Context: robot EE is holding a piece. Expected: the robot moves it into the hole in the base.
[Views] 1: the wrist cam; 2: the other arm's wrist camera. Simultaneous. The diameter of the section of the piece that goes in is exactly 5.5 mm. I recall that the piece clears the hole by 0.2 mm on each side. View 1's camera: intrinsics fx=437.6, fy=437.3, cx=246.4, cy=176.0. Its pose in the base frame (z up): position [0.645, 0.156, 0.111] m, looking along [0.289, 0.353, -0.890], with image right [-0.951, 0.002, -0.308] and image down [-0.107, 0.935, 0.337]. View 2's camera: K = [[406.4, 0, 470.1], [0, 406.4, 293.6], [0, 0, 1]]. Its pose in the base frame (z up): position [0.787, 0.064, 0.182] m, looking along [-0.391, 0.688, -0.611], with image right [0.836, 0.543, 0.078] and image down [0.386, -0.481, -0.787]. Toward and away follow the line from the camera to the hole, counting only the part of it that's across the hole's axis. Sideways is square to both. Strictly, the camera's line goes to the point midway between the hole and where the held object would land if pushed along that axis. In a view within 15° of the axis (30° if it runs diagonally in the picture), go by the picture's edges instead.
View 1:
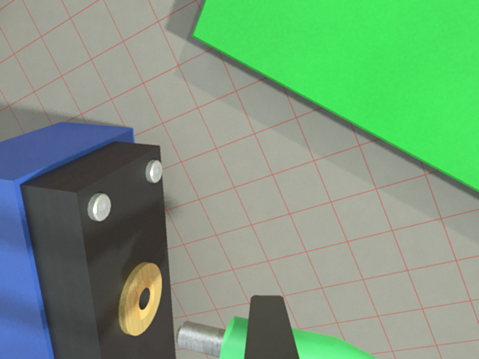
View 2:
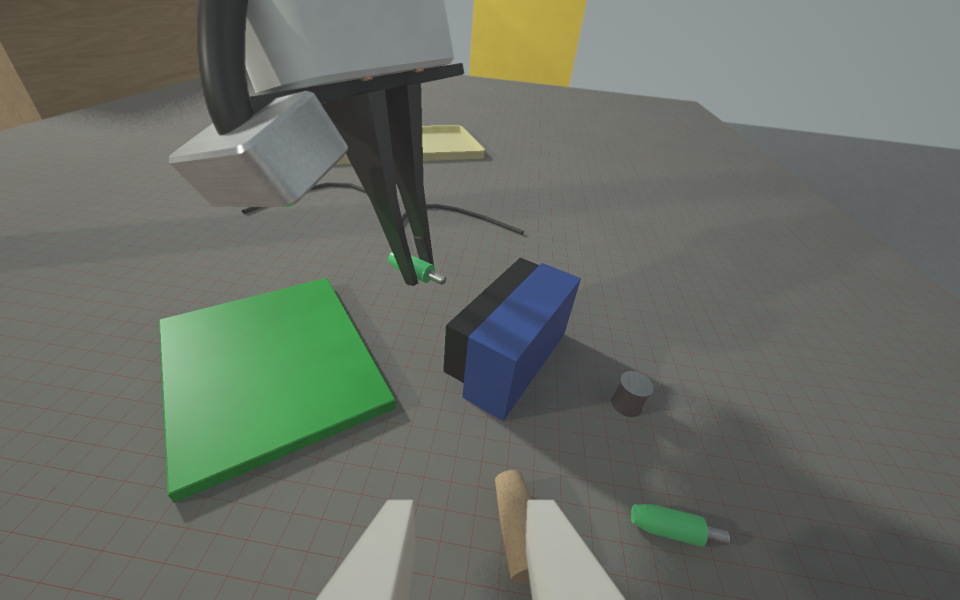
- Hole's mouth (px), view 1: [144, 298]
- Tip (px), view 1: [180, 333]
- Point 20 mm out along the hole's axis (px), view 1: [214, 313]
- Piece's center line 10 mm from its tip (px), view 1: [225, 344]
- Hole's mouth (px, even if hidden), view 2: [479, 312]
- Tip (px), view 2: [444, 281]
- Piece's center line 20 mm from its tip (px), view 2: [416, 268]
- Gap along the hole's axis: 20.0 mm
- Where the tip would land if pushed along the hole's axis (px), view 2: [474, 294]
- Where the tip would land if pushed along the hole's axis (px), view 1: [98, 314]

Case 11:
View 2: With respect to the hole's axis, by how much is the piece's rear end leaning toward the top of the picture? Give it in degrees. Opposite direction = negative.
-0.1

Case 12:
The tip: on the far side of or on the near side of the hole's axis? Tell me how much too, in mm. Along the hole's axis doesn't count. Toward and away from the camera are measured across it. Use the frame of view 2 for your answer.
18.9 mm to the near side

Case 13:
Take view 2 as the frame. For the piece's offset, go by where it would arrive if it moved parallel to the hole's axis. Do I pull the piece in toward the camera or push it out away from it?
Push it out away from the camera, 18.9 mm.
